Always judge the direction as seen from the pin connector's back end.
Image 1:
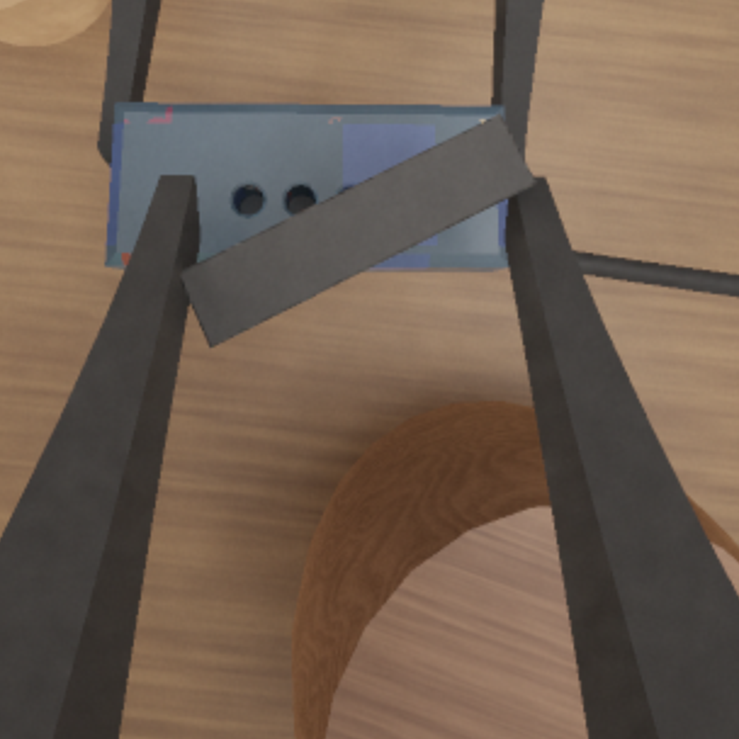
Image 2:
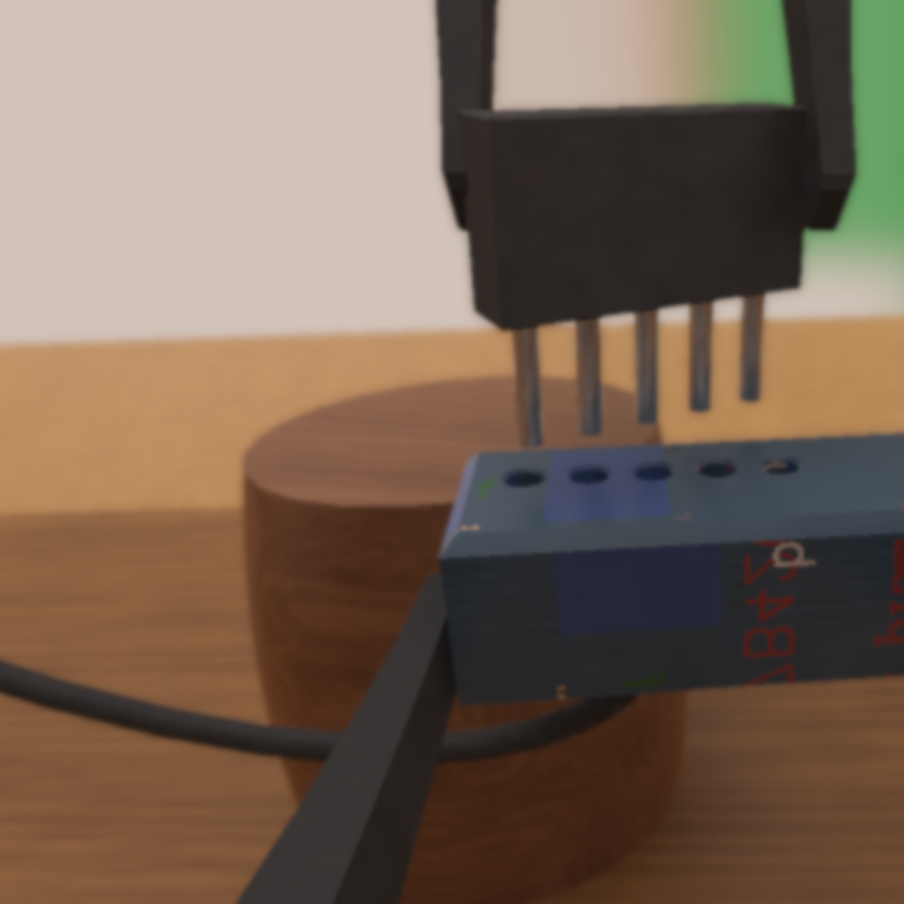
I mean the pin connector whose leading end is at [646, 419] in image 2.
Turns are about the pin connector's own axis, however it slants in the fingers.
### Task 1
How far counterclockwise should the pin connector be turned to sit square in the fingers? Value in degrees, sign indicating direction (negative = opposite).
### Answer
-26.3

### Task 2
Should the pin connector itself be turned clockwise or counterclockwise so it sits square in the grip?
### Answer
clockwise
